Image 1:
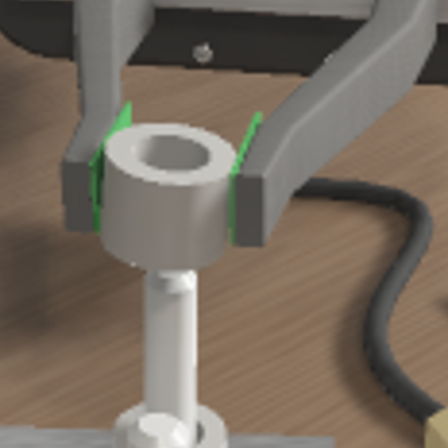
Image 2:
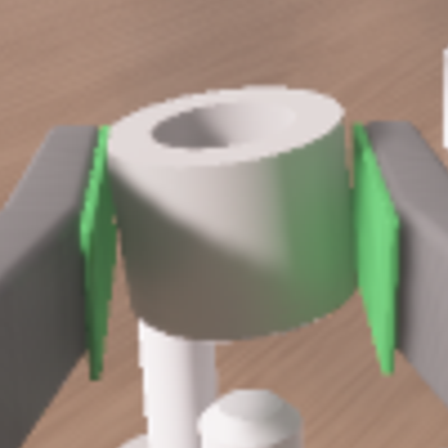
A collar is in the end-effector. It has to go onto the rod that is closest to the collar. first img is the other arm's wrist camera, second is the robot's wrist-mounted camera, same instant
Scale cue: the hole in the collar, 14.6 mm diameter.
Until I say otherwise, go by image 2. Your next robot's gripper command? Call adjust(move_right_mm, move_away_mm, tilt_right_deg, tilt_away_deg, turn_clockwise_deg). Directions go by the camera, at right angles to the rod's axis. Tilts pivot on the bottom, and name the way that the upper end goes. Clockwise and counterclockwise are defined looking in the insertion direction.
adjust(-0.1, -6.4, 5, 0, 0)
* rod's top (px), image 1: (171, 270)
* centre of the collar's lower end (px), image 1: (163, 239)
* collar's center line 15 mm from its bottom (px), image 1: (170, 168)
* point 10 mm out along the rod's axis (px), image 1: (171, 225)
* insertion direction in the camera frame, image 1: [-0.02, 0.81, 0.58]
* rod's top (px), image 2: (250, 404)
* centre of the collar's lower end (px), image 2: (245, 289)
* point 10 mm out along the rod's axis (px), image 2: (245, 317)
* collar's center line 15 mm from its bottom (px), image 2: (226, 155)
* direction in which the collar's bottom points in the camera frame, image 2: [0.11, 0.95, 0.28]
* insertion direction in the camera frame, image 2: [0.02, 0.96, 0.28]
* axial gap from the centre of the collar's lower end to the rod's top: 10 mm
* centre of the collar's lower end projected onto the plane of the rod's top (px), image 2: (249, 375)
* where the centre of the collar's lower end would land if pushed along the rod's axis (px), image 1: (162, 286)

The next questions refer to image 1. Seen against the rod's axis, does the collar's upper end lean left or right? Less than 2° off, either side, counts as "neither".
right

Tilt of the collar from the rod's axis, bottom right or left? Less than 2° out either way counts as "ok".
left
